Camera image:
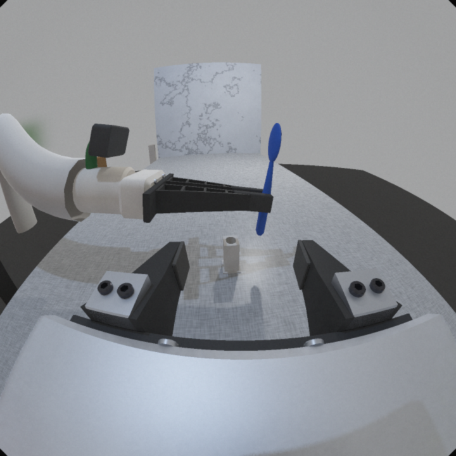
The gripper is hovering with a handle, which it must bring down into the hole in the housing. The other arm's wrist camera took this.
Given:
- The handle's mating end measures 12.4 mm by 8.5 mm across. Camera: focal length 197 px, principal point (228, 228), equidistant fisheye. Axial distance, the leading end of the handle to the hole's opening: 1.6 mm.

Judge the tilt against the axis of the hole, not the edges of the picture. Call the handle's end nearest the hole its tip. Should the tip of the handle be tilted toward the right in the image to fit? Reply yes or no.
yes
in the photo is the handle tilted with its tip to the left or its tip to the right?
left
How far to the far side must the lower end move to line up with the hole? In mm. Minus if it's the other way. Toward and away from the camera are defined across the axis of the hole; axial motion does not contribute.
-12.1
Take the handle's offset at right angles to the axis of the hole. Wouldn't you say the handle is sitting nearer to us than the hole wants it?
No
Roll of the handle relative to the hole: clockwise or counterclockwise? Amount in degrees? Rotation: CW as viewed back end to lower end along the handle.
Hard to tell from this view: probably between 9° clockwise and 29° counterclockwise. A closer look or another angle would help.
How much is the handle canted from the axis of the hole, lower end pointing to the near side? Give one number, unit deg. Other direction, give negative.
+7
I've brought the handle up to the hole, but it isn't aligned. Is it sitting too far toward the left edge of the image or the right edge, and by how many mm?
The right edge, 31.1 mm
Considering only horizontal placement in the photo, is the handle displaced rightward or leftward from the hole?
It's displaced rightward.
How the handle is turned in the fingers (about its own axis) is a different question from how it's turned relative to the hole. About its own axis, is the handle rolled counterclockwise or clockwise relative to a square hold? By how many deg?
Can't tell exactly from this view: somewhere between 16° clockwise and 22° counterclockwise. I'd look again from closer, or from another side.
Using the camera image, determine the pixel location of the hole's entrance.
(230, 240)
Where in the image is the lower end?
(259, 234)
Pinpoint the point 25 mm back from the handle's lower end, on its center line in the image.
(263, 213)
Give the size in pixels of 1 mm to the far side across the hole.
0.5
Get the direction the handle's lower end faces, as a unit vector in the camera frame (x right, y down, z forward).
[-0.11, 0.91, 0.39]
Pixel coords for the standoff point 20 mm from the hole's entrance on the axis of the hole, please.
(230, 223)
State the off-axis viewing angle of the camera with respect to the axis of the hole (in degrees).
57
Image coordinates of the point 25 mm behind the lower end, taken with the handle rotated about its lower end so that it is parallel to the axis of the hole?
(260, 214)
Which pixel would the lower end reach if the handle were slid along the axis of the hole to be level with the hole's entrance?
(259, 235)
